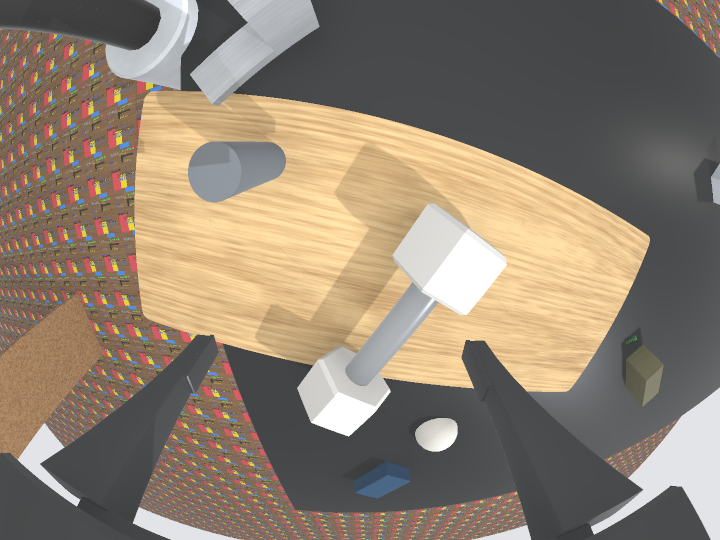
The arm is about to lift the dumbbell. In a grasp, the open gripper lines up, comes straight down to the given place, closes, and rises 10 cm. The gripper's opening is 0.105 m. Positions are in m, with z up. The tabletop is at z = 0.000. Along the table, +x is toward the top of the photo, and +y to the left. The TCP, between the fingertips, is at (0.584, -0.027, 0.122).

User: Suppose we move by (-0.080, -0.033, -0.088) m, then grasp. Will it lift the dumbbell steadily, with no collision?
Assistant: No.
